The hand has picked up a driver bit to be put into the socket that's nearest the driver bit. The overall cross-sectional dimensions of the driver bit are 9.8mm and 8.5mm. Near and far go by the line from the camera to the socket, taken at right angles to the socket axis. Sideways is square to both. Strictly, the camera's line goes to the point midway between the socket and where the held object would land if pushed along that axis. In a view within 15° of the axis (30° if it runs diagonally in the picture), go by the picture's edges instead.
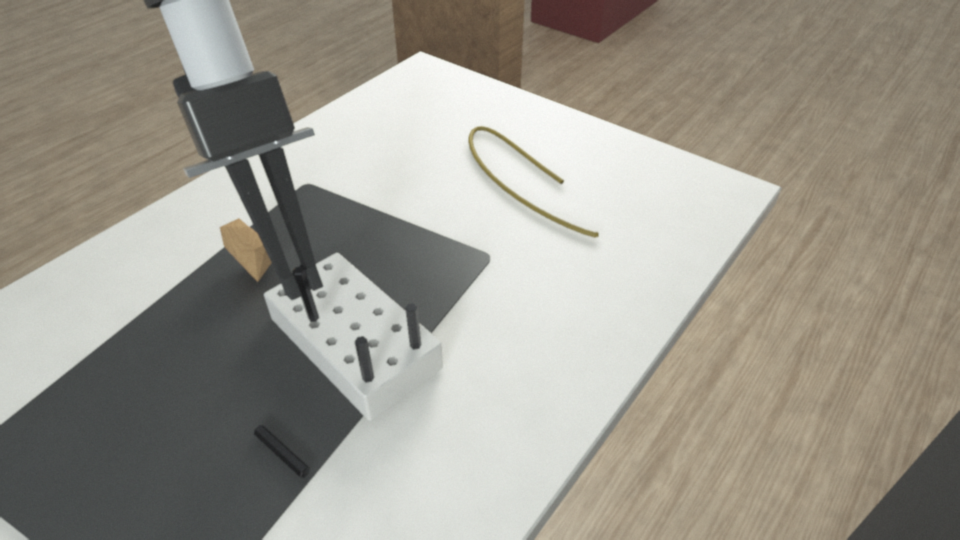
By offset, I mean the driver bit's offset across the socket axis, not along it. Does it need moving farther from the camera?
Yes.
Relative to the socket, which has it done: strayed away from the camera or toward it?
toward
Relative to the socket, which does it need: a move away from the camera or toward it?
away
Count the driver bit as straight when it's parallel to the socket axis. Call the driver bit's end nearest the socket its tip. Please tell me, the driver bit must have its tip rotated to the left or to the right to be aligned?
To the left.
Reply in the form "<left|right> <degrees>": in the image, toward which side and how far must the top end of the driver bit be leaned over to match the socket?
right 2
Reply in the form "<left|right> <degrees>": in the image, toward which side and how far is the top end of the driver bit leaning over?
left 2
